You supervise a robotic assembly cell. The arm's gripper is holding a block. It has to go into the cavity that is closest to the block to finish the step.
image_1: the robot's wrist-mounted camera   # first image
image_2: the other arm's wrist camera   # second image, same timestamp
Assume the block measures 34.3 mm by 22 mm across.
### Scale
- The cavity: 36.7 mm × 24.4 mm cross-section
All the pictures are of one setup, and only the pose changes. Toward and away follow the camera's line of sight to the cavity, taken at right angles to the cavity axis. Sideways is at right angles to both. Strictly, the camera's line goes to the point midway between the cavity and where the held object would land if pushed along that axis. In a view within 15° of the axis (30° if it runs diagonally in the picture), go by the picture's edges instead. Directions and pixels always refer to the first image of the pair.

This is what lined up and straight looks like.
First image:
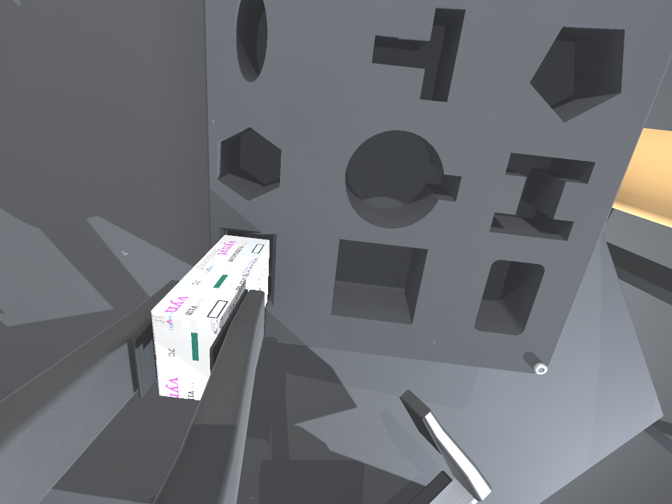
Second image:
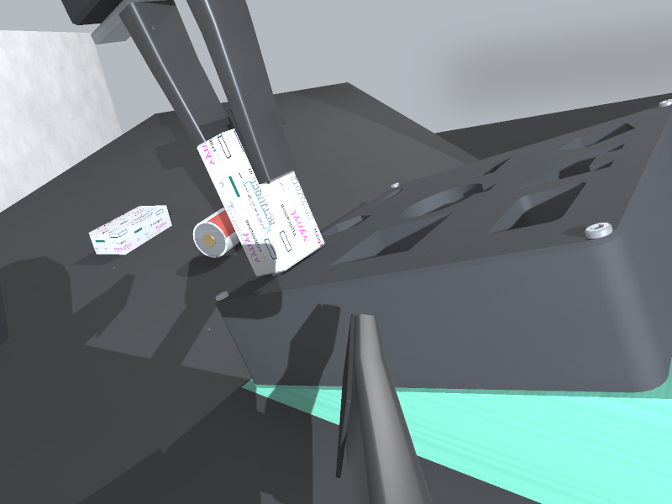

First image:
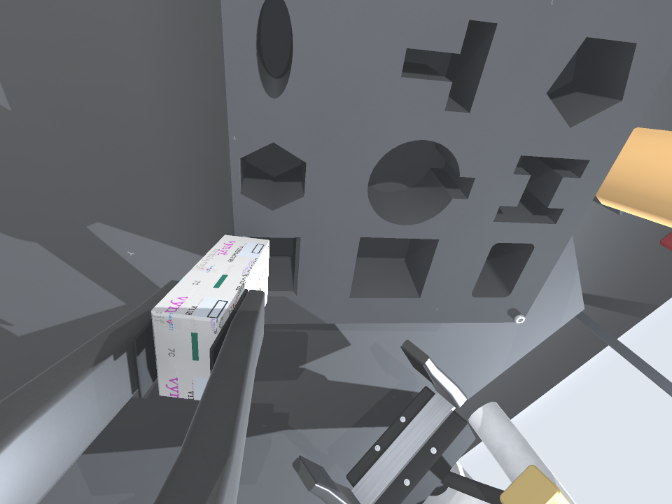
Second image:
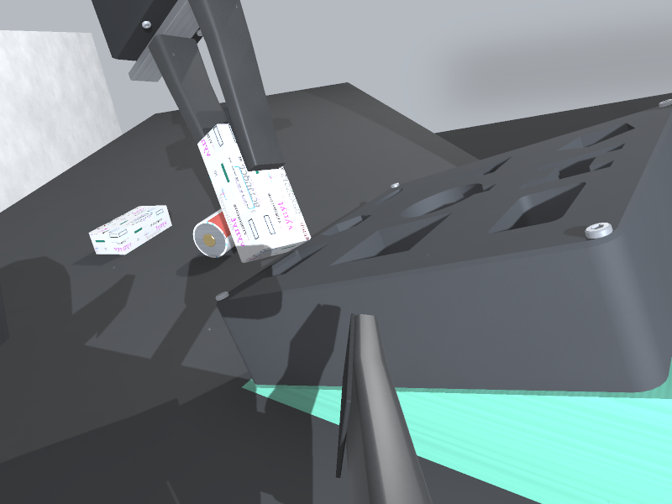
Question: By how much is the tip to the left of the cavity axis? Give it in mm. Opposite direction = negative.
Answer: 12
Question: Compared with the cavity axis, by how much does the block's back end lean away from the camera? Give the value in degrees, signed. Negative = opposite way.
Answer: -13.1
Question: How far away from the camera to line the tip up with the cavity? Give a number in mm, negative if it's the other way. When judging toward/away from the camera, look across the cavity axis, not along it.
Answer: 3
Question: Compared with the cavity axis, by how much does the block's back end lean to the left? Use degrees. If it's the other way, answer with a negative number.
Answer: 11.7
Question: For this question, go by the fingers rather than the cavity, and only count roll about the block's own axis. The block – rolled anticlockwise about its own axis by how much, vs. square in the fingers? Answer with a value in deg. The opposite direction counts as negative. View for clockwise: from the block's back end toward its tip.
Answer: 0.0
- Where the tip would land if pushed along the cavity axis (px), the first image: (248, 261)

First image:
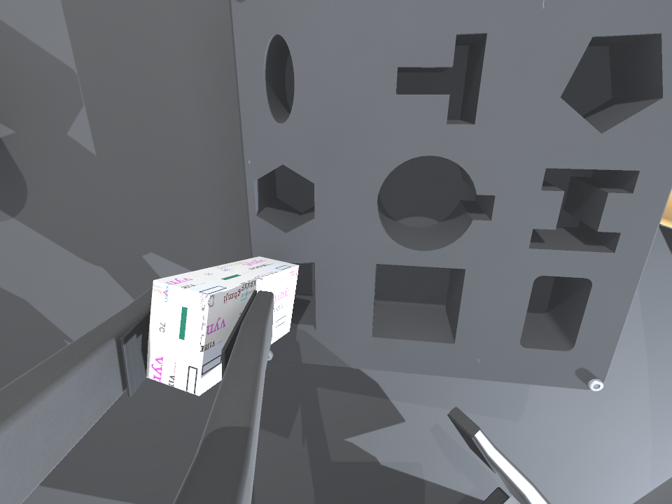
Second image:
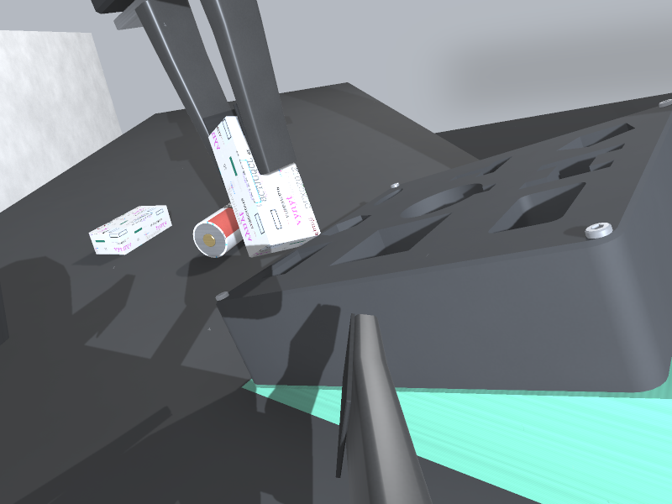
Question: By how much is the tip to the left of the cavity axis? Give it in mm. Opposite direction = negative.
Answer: 7
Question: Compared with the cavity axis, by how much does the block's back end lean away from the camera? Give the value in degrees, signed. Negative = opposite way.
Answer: -9.1
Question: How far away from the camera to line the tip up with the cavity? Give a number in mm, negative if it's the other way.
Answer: 2
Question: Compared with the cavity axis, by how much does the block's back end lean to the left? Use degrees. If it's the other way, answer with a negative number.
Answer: 16.3
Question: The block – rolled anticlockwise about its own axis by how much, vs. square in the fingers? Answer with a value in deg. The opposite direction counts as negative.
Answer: -2.6
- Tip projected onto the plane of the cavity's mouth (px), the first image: (279, 286)
